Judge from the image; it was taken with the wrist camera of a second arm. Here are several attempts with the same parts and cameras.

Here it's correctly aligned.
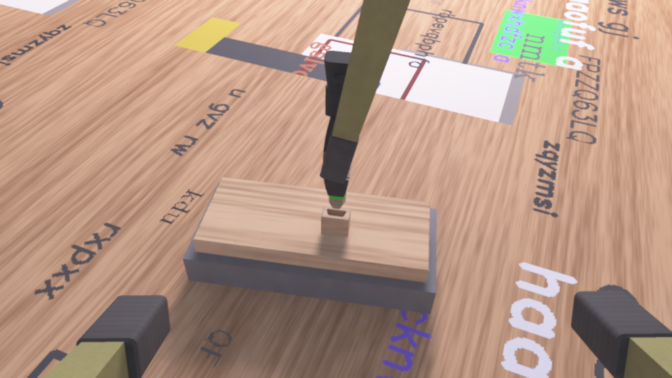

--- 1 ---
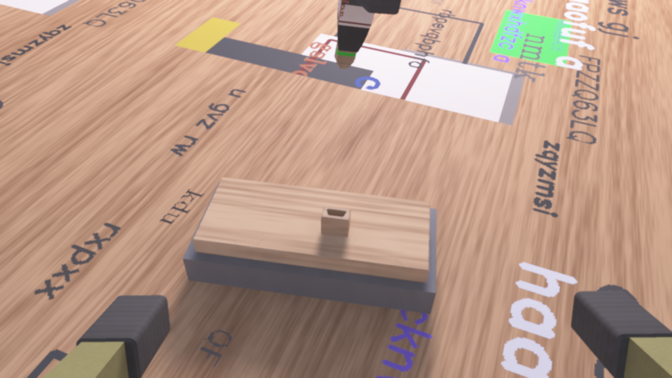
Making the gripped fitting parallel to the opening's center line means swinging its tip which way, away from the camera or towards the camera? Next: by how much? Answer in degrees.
11° towards

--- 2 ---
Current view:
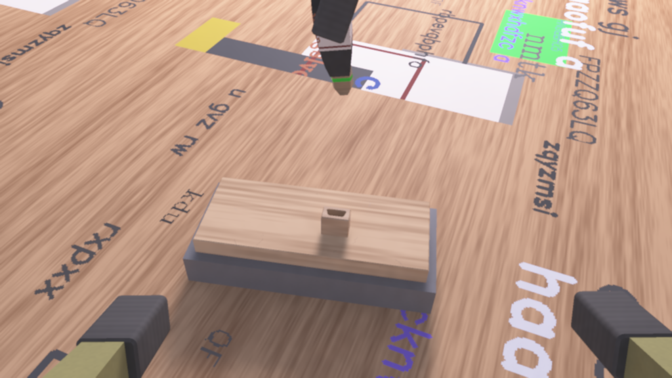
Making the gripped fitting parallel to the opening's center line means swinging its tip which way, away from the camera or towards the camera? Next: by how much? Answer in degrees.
5° towards

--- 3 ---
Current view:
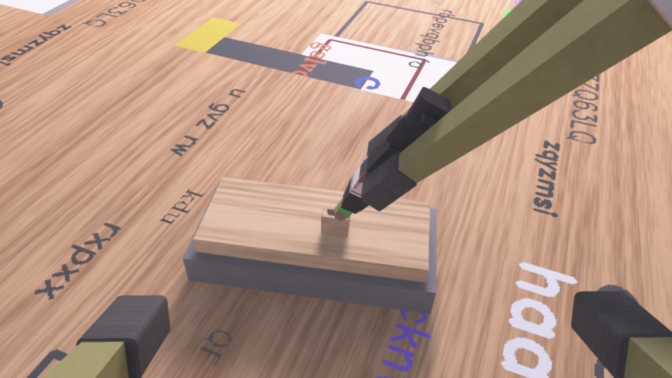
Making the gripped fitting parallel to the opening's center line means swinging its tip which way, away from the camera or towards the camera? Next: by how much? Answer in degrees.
5° towards

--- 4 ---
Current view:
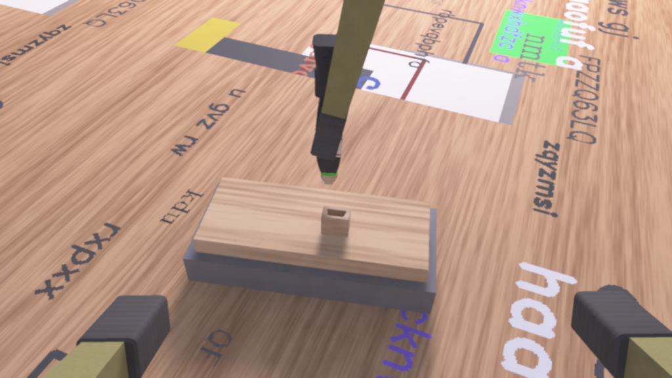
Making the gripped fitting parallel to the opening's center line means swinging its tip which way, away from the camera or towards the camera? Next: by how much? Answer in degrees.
4° towards

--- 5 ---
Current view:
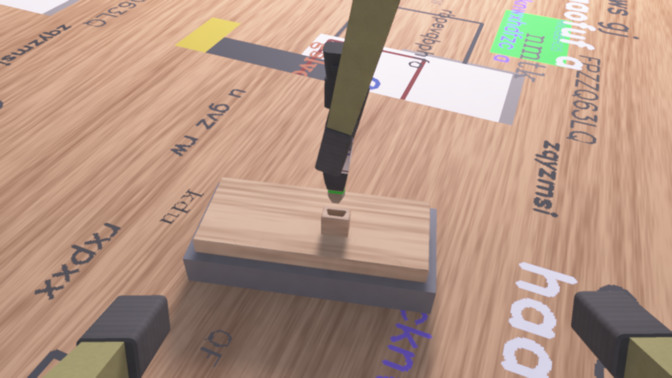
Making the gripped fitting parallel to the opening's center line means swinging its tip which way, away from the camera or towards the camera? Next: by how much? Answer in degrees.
0°

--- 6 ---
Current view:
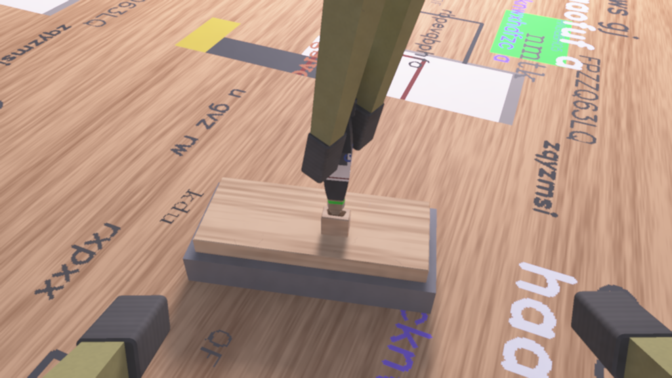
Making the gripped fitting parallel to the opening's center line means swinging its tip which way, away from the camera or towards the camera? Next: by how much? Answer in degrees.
6° away

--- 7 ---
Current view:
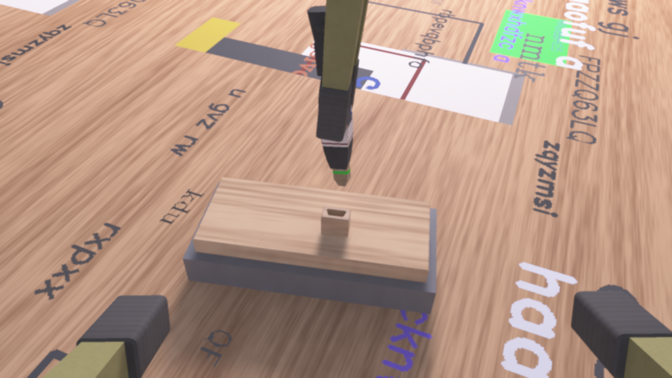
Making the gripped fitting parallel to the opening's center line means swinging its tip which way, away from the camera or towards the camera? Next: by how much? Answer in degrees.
9° away
